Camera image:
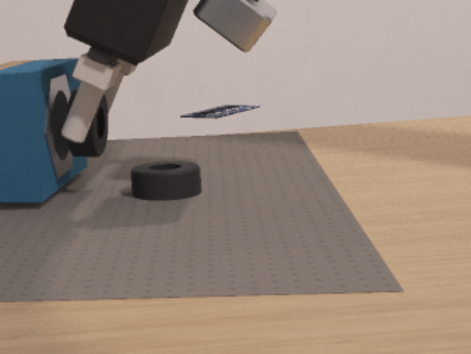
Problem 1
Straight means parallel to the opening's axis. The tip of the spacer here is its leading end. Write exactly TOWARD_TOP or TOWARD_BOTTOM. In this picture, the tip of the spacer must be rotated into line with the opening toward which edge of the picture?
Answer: TOWARD_BOTTOM
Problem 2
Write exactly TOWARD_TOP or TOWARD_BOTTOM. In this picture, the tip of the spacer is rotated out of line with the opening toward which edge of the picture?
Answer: TOWARD_TOP
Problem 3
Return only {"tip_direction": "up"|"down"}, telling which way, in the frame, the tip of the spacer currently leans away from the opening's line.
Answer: {"tip_direction": "up"}
